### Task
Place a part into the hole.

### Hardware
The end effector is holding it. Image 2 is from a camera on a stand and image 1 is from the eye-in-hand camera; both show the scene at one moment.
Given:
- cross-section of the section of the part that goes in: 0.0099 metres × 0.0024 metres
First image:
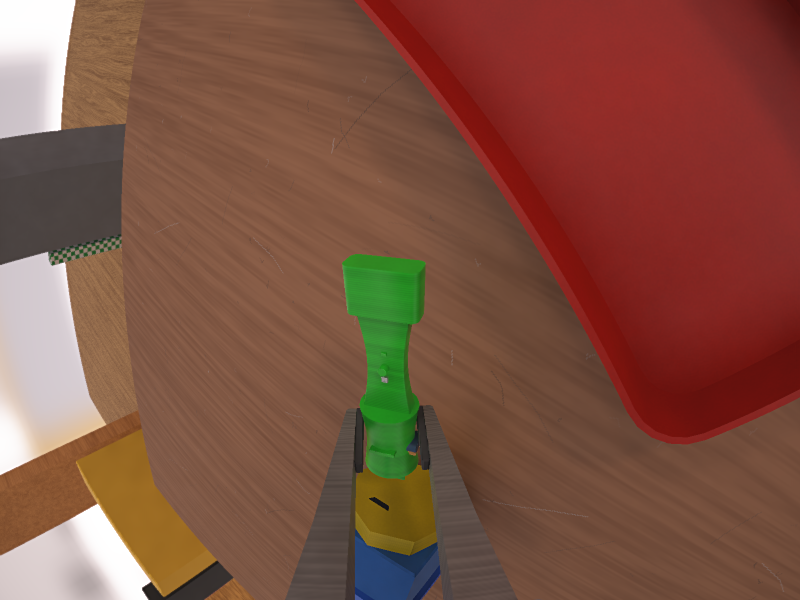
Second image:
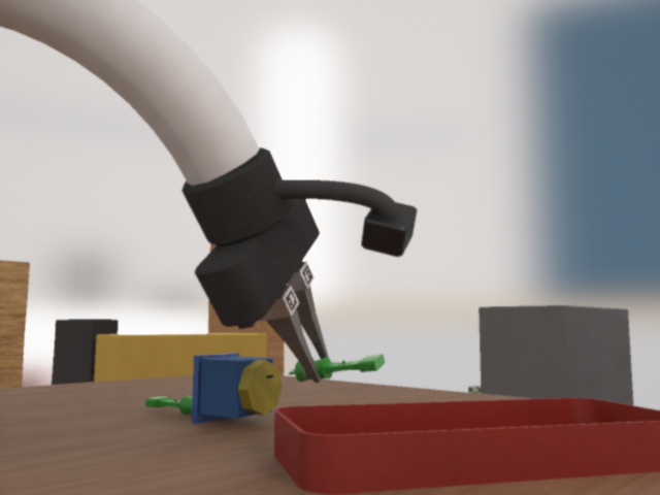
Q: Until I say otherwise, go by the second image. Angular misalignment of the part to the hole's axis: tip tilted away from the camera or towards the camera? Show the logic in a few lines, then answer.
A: If it were straight, the part would be seen about 53° from end-on
It's seen about 59° from end-on
Its back end leans 59 - 53 = 6° away from the camera, so its tip points towards the camera
Answer: Towards

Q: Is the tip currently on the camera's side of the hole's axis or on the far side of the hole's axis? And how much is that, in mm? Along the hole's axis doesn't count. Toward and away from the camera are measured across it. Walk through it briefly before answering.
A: The second image: tip at (291, 372), hole at (269, 376)
The first image: tip at (392, 474), hole at (380, 503)
Let g be the gap along the axis, d the offset away from the second image's camera, and s the offset downward in the second image
s ≈ -4.8 mm
In the second image it looks 17.6 mm out along the axis: 0.78 g + 0.63 d = 17.6
In the first image it looks 2.5 mm across the axis (right is positive): -0.84 d + 0.55 s = 2.5
Solving: g = 27.5 mm, d = -6.1 mm
Answer: 6.1 mm to the camera's side

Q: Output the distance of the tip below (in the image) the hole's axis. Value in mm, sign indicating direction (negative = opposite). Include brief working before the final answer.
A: Tip at (291, 372), hole at (269, 376)
Gap along the axis ≈ 27.6 mm
Pushed straight in, it lands at (265, 370)
Its miss has a component of 5.6 px up in the image
Scale that way ≈ 1.17 px/mm
Offset = 5.6 / 1.17 = 4.8 mm
Answer: -4.8

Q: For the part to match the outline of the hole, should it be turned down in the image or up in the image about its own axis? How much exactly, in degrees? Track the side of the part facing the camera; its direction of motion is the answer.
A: 16 degrees up

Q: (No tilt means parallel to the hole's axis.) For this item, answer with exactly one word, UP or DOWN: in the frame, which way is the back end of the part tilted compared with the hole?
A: UP

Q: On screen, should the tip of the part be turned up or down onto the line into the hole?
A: up
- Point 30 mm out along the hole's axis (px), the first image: (389, 455)
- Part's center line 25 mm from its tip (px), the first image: (390, 427)
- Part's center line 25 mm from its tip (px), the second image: (316, 369)
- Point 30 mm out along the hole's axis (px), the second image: (297, 378)
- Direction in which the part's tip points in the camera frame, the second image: [-0.88, 0.19, 0.43]
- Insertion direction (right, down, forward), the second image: [-0.83, 0.07, 0.55]
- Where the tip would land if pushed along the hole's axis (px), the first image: (383, 517)

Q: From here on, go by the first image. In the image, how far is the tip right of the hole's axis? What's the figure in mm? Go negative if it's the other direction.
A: 2.6

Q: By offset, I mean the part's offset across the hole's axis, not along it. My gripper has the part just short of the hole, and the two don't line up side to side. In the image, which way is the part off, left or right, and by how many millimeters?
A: Right, 2.6 mm

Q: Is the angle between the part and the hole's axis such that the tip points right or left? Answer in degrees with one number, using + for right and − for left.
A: 9
